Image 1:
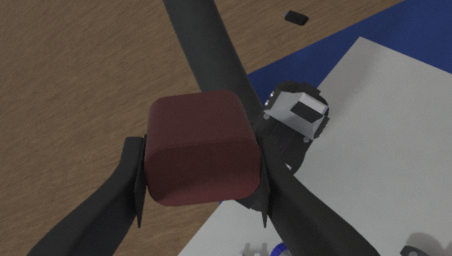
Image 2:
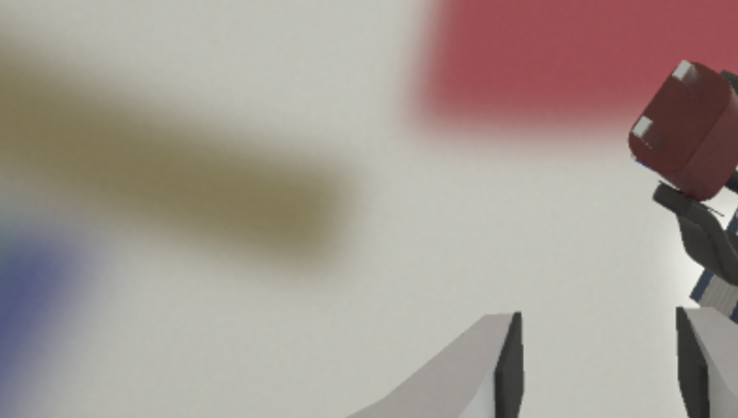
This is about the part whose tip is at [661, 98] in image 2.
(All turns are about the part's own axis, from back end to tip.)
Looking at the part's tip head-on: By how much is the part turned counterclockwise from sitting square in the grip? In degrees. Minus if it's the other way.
-5
